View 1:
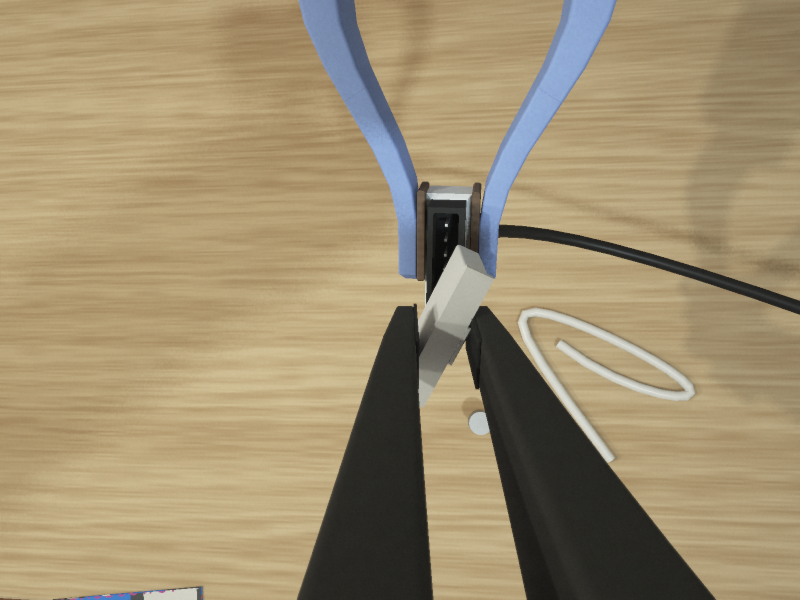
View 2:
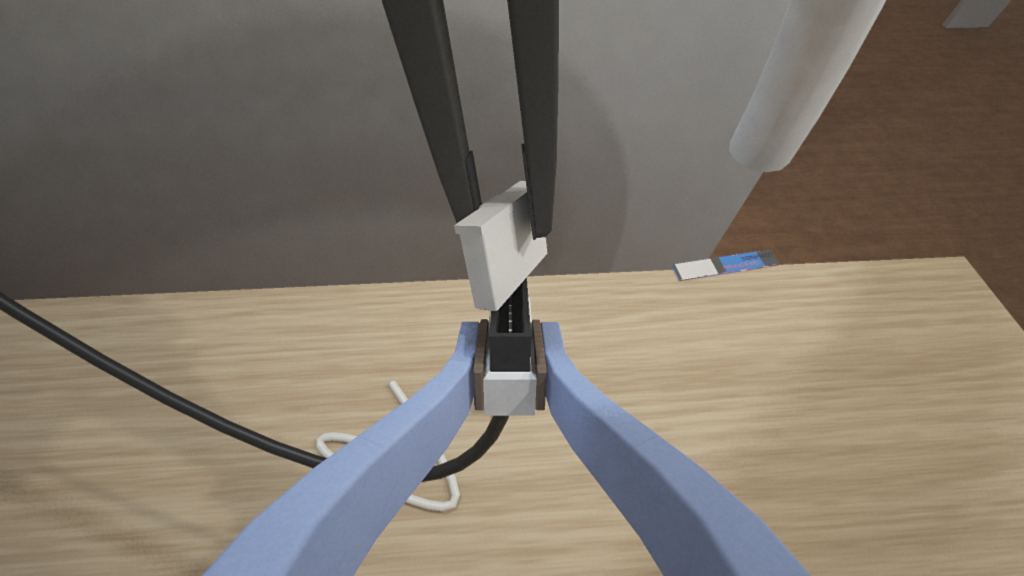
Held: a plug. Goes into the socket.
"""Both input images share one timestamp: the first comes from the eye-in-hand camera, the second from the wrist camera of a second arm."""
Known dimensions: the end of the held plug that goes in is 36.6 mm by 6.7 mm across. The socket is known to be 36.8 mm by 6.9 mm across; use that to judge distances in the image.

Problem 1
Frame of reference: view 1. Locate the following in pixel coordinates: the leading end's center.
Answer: x=438, y=306

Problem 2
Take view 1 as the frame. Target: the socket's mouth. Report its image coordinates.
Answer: x=444, y=278

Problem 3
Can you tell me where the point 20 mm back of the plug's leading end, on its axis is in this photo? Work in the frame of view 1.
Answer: x=443, y=335

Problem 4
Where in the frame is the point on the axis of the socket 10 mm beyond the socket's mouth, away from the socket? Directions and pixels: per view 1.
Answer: x=441, y=291

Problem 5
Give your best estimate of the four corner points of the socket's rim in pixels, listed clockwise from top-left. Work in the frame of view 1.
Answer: x=433, y=212, x=459, y=213, x=454, y=339, x=430, y=337

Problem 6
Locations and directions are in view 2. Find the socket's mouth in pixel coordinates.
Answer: x=510, y=296

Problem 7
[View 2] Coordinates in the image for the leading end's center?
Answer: x=514, y=278

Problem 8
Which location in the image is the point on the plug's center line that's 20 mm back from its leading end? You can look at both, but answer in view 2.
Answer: x=504, y=211

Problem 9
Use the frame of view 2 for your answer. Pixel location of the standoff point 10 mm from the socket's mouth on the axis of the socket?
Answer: x=510, y=263

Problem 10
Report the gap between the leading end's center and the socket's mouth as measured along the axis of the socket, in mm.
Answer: 2 mm

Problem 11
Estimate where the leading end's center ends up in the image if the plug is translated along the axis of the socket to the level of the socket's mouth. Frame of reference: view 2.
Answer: x=514, y=285

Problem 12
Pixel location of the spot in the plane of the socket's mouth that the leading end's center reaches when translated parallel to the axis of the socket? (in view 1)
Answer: x=439, y=303

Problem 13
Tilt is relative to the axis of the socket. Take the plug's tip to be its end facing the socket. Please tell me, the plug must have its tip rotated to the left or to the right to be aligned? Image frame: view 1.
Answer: To the right.

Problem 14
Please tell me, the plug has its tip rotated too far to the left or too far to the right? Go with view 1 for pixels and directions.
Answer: Too far to the left.

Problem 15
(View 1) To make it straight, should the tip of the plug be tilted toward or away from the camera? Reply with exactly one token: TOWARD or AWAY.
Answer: TOWARD

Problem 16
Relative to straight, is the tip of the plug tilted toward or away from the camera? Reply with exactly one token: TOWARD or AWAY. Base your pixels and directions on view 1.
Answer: AWAY

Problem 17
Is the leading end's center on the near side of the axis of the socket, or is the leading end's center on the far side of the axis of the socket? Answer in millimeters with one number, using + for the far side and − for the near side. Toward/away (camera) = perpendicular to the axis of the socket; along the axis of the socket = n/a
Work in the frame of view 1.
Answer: 8

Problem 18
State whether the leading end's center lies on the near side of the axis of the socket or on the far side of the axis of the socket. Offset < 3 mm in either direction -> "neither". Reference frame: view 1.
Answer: Far side

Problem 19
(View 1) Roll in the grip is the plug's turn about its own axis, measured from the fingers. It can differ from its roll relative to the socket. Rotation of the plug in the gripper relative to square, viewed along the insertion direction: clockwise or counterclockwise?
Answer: Clockwise

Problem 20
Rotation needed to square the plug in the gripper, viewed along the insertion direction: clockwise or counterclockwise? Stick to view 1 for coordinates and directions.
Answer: Counterclockwise

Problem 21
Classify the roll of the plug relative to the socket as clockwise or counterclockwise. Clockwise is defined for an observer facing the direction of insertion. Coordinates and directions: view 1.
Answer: Clockwise
